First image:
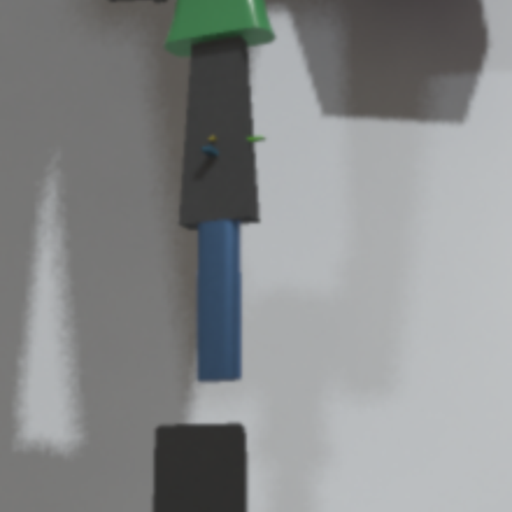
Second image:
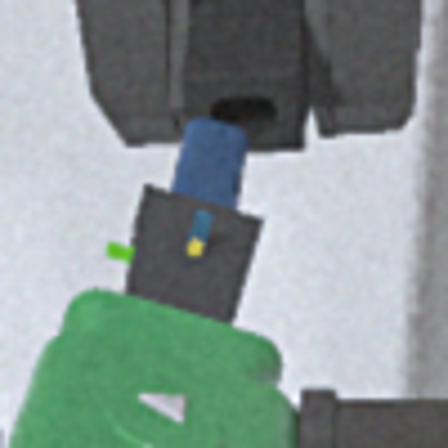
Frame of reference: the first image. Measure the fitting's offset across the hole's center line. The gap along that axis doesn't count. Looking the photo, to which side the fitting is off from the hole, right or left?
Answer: Right
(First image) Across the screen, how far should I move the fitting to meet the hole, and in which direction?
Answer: 1 mm to the left
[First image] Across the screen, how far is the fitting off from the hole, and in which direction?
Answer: 1 mm to the right
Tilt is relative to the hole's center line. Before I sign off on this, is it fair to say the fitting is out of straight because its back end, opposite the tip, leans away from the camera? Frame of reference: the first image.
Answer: No
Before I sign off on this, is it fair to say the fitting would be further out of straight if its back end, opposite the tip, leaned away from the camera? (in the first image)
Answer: No
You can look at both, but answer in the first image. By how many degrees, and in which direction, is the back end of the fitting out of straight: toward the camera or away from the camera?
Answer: 5°, toward the camera
